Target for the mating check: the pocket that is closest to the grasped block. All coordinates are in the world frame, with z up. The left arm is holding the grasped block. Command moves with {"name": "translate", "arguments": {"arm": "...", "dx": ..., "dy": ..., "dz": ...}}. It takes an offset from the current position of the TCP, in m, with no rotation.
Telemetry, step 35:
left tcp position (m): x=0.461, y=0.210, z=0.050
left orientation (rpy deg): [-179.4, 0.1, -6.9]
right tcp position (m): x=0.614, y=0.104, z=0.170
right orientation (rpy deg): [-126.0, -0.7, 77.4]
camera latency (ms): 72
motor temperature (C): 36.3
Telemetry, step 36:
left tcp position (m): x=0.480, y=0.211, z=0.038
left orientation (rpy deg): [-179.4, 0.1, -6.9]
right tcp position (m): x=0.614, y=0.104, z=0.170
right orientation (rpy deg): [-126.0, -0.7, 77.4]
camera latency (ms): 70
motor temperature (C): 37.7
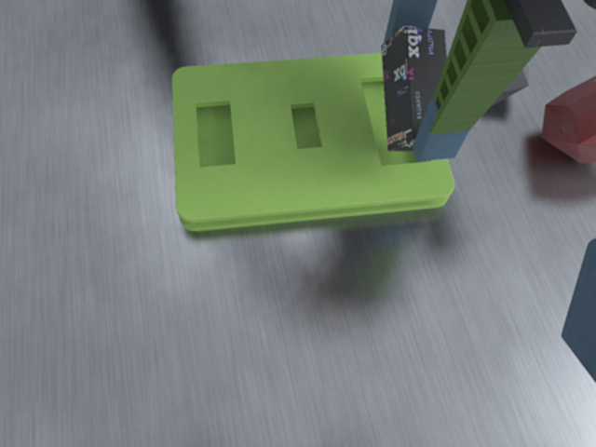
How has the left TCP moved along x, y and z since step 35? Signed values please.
x=0.019, y=0.001, z=-0.012
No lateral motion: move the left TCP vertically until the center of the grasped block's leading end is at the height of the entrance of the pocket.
{"name": "translate", "arguments": {"arm": "left", "dx": 0.000, "dy": 0.000, "dz": -0.016}}
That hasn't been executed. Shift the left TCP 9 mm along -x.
{"name": "translate", "arguments": {"arm": "left", "dx": -0.009, "dy": 0.000, "dz": 0.000}}
